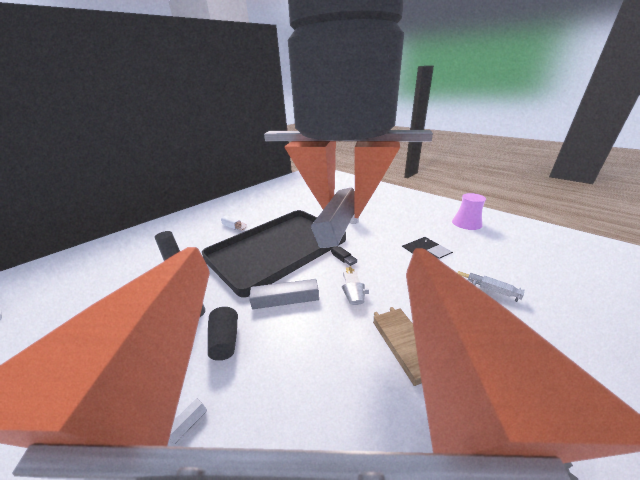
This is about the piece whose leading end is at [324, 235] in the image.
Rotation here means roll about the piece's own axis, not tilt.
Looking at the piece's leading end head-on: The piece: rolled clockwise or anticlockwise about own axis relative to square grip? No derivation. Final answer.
anticlockwise
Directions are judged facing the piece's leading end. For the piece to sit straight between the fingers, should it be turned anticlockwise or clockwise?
clockwise
